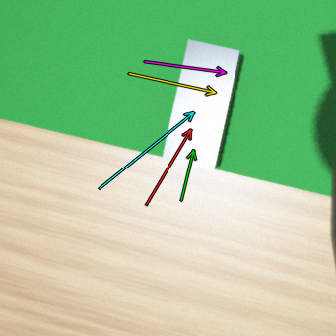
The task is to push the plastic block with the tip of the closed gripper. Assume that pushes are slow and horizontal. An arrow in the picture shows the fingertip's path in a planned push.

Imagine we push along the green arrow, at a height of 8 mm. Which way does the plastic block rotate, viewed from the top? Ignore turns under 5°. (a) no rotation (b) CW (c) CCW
a
